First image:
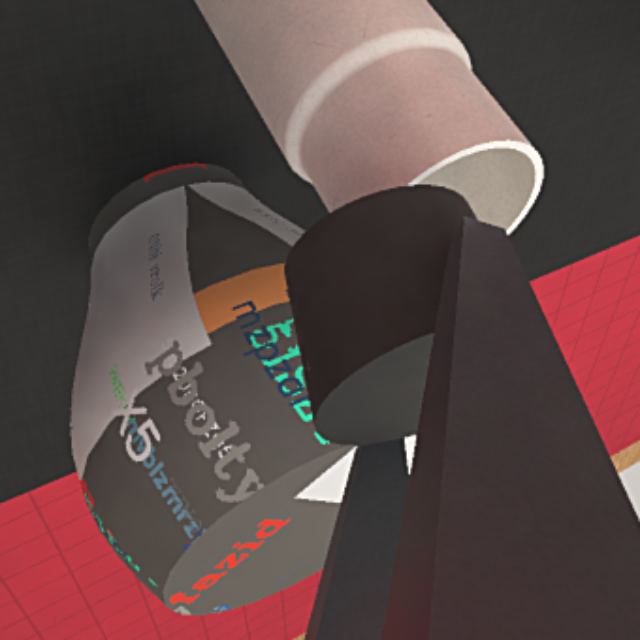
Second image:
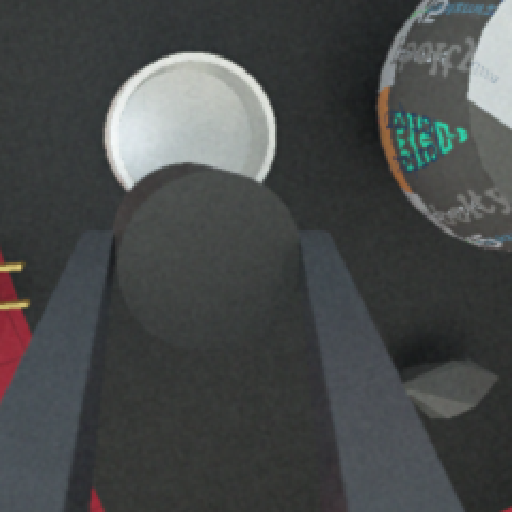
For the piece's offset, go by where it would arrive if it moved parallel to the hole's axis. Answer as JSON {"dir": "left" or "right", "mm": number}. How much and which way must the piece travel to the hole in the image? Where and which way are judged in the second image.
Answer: {"dir": "right", "mm": 2.5}

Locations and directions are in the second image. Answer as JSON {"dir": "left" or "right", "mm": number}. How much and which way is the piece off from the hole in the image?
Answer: {"dir": "left", "mm": 2.5}

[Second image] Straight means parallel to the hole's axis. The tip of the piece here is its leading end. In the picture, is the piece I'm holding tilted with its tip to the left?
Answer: Yes

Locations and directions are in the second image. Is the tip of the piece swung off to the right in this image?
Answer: No.

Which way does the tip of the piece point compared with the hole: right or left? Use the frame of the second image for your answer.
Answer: Left

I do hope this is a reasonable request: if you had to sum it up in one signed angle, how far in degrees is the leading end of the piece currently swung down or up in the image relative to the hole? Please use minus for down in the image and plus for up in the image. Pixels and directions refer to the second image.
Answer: +7°

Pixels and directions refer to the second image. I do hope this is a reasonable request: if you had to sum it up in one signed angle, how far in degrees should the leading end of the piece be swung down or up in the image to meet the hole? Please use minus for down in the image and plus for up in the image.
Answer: -7°

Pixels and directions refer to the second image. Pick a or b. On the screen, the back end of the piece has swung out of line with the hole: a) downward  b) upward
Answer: a

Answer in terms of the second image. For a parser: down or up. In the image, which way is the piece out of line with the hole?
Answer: down

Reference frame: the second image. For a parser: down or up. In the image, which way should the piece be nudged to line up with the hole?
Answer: up

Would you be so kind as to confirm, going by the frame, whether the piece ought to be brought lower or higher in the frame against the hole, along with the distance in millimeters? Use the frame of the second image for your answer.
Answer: Higher, 20.7 mm
